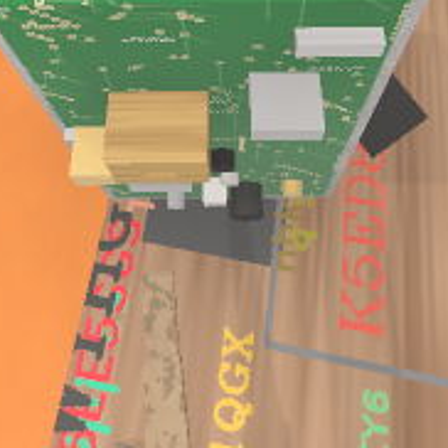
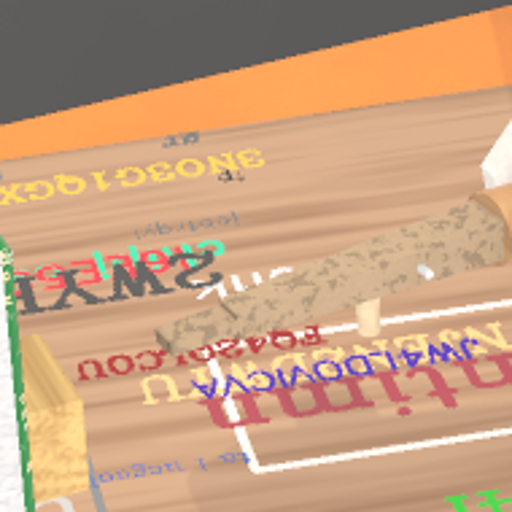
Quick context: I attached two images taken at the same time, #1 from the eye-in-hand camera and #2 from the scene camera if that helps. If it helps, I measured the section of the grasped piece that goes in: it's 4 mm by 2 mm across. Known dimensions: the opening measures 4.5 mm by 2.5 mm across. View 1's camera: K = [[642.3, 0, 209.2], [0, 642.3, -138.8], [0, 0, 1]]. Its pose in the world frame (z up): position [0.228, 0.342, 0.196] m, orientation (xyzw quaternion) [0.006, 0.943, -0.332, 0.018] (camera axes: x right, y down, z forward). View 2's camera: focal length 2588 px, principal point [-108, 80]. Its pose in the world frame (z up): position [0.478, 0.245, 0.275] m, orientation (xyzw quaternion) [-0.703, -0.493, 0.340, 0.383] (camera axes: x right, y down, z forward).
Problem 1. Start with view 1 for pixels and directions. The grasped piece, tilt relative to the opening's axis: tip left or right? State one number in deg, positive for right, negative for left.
-7.1
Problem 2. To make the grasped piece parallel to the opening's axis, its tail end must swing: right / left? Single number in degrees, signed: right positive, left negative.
-7.1
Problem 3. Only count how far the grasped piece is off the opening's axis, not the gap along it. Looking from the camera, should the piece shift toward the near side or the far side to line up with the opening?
Far side
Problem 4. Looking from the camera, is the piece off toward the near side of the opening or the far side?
Near side
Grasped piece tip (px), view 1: [157, 272]
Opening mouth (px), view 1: [159, 173]
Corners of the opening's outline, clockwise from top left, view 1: [142, 171], [173, 171], [175, 175], [144, 175]
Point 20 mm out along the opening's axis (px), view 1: [151, 342]
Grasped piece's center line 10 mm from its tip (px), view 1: [163, 370]
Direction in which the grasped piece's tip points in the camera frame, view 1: [-0.12, -0.77, 0.63]
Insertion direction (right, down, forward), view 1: [0.00, -0.78, 0.63]
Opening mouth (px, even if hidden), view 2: [65, 409]
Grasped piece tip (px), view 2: [163, 342]
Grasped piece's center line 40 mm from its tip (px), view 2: [448, 243]
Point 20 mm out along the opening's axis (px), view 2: [223, 368]
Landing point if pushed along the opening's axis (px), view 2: [59, 369]
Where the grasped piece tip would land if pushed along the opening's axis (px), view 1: [162, 164]
